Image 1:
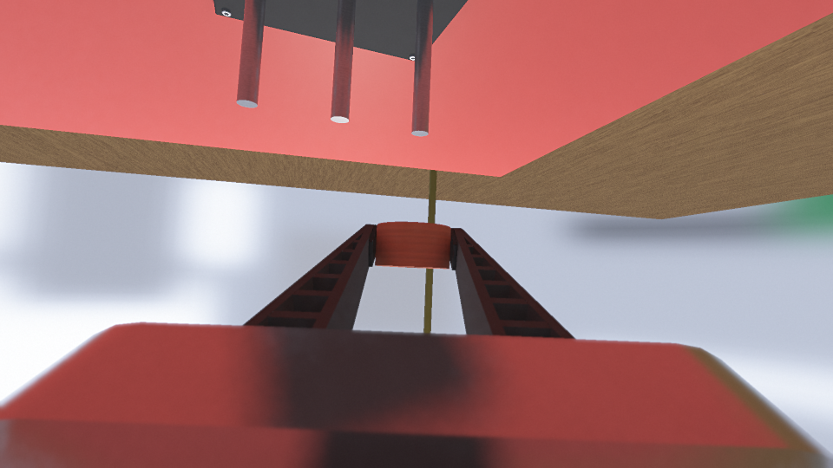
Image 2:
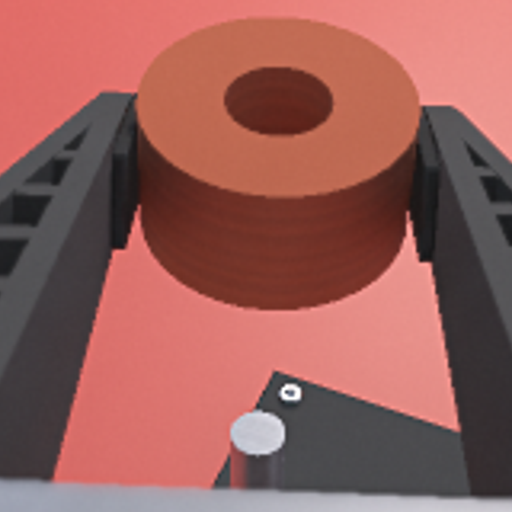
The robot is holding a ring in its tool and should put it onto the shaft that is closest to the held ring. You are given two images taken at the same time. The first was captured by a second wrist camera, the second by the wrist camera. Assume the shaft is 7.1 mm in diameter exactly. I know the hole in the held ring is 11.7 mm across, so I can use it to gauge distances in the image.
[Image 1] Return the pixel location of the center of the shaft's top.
(419,133)
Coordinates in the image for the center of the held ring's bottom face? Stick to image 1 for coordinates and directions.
(414,226)
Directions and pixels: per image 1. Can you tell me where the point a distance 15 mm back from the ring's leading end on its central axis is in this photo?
(412,263)
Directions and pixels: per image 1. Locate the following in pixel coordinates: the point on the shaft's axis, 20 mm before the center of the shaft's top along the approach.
(417,180)
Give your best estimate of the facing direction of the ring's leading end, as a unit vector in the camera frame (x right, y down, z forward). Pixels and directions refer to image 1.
[0.04, -0.99, 0.09]
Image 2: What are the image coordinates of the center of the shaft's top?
(258,433)
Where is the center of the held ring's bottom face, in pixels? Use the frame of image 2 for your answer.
(273,214)
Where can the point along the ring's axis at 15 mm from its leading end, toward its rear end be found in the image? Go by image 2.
(278,112)
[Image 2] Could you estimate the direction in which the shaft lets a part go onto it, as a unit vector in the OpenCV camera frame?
[-0.04, 0.76, 0.65]
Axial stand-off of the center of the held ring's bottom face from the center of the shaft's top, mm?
39.0 mm
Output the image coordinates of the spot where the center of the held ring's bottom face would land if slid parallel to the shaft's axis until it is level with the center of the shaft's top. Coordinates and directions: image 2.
(264,433)
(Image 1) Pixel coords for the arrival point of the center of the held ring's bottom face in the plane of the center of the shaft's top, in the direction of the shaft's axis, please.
(417,133)
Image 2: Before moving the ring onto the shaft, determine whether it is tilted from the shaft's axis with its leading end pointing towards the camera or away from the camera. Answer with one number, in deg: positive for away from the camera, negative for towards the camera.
0
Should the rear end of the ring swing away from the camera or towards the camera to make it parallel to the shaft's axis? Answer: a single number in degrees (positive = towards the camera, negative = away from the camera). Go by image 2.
0
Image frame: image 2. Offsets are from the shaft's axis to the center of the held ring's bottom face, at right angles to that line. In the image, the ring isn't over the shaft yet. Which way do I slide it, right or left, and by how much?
Left, 0.8 mm
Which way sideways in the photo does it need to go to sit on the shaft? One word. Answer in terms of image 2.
left
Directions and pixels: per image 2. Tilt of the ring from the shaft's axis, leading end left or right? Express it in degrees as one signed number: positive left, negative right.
0
